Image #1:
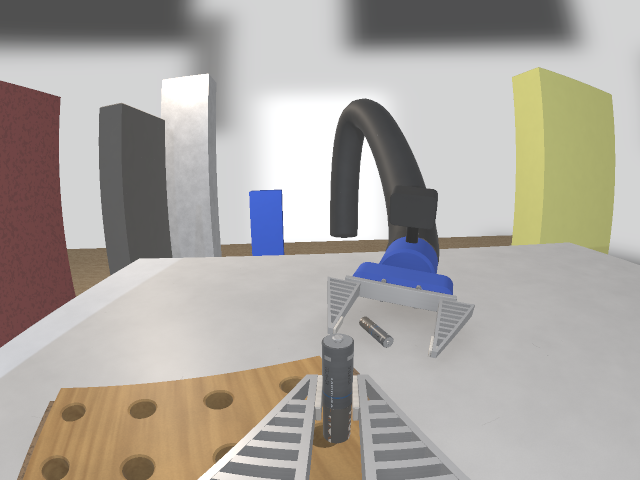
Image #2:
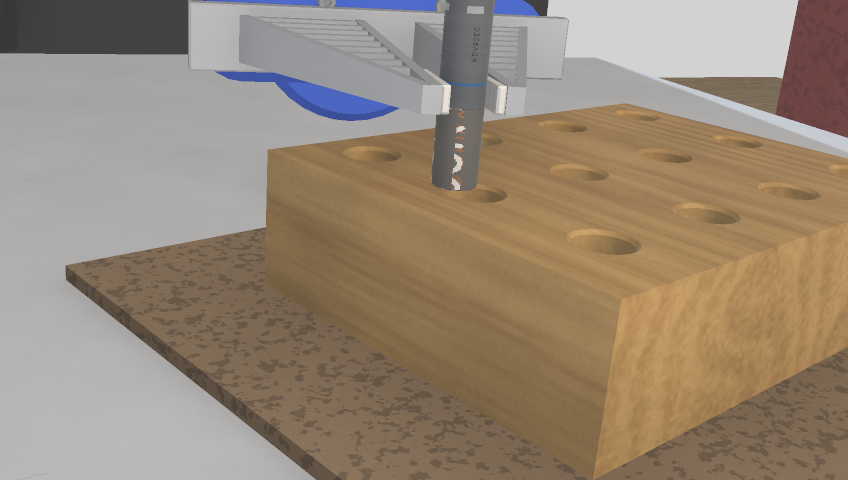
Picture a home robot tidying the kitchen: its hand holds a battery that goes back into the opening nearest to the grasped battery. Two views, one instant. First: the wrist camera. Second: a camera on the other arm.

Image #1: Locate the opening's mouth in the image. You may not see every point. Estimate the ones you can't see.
(324, 434)
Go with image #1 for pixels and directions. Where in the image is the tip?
(336, 434)
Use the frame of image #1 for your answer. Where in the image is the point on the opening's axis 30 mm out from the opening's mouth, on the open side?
(323, 376)
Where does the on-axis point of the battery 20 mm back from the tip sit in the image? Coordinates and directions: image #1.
(337, 397)
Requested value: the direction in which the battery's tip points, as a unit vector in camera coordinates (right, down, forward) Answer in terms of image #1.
[0.02, 0.98, 0.20]
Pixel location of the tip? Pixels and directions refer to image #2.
(453, 185)
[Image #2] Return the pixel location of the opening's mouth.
(474, 192)
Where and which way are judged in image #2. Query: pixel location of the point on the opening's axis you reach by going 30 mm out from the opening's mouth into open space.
(487, 60)
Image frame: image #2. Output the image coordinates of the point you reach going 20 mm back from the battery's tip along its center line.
(461, 97)
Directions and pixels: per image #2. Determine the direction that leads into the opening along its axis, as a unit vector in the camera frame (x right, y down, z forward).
[-0.08, 0.94, 0.34]
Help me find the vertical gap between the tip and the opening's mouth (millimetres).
1.5
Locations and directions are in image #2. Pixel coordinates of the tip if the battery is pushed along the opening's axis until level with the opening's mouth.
(453, 191)
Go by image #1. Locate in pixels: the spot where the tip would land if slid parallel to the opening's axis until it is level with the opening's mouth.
(336, 437)
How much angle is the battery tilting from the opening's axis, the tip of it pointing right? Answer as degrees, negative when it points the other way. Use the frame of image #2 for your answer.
0.0
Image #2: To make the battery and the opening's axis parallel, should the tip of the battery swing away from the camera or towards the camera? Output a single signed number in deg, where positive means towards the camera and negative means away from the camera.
0.0
